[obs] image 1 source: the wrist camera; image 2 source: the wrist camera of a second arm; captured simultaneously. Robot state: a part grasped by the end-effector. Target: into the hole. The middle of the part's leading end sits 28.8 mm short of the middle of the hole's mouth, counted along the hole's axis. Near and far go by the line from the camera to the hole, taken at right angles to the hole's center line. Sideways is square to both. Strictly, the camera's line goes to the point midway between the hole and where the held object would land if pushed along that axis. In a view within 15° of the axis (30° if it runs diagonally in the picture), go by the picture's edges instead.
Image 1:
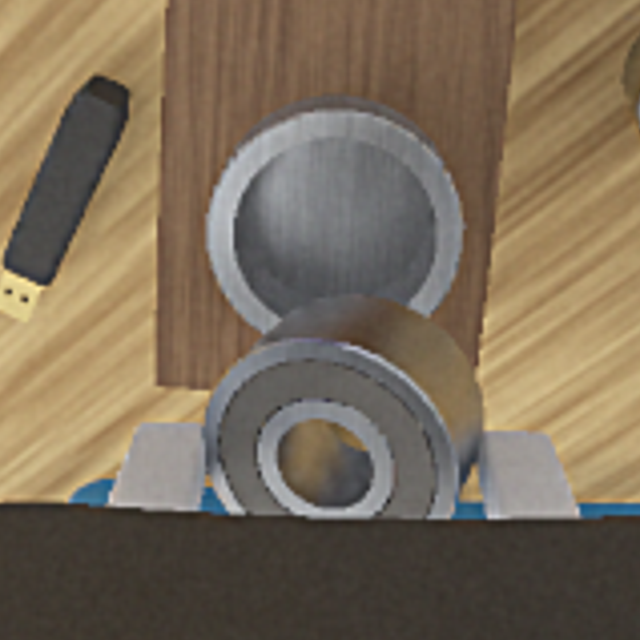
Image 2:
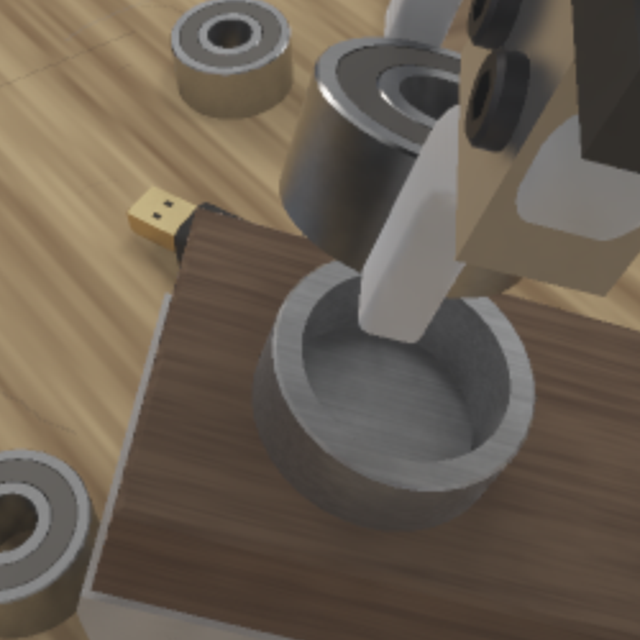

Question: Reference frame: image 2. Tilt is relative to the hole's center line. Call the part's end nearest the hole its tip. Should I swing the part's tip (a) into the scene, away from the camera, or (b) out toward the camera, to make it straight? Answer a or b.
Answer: a

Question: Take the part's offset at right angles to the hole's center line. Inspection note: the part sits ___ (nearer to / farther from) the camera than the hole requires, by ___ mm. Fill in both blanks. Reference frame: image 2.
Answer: Nearer to, 6.6 mm

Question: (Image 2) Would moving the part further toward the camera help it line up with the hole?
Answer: No
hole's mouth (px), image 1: (335, 238)
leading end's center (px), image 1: (364, 409)
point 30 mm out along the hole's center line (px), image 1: (333, 327)
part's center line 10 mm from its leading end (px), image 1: (333, 452)
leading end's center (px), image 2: (405, 216)
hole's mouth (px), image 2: (407, 362)
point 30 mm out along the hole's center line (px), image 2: (503, 205)
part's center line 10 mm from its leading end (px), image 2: (439, 127)
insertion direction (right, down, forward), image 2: [-0.25, 0.59, 0.77]
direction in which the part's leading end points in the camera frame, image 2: [-0.27, 0.80, 0.54]
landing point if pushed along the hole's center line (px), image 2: (327, 368)
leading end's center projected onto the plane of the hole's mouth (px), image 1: (359, 309)
